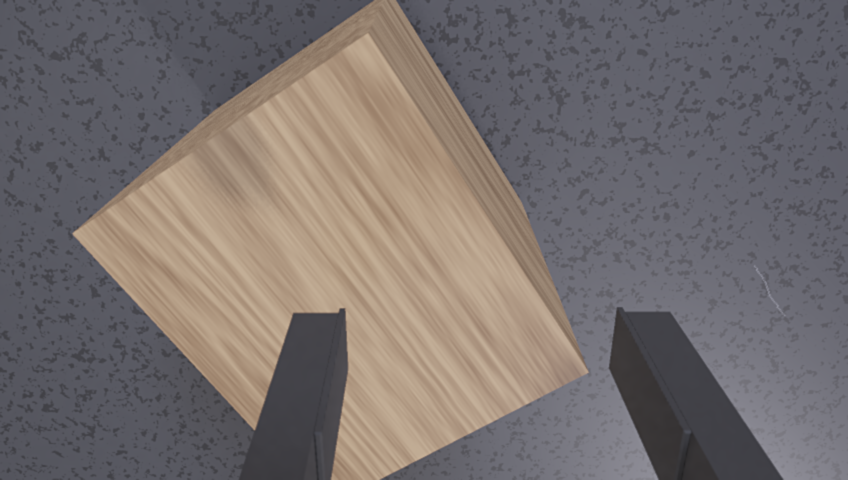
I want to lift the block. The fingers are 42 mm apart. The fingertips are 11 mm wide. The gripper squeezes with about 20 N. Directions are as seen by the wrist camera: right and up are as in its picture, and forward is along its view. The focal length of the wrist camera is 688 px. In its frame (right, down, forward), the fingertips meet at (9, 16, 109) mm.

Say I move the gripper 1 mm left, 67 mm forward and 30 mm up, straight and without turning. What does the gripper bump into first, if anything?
The block

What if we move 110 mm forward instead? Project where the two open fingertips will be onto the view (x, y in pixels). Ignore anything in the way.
(385, 289) and (517, 288)

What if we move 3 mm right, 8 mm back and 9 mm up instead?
(362, 286) and (647, 285)

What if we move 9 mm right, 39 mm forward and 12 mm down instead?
(407, 366) and (602, 366)

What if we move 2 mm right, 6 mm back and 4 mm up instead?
(359, 319) and (638, 319)

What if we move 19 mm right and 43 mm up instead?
(468, 64) and (732, 64)

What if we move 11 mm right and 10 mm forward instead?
(420, 330) and (662, 329)

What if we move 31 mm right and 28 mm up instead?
(543, 162) and (808, 161)
